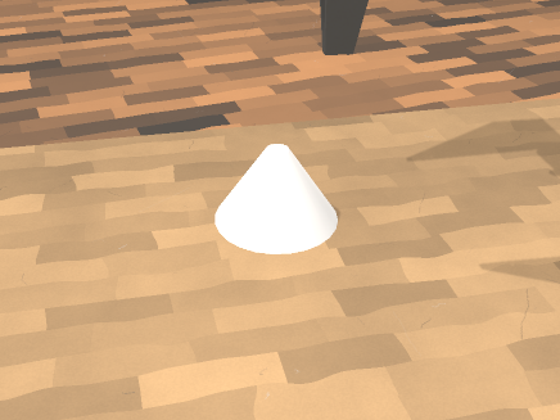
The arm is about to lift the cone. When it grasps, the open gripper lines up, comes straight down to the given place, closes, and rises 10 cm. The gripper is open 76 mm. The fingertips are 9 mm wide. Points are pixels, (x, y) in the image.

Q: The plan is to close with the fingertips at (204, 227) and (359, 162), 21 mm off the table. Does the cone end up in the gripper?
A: No.
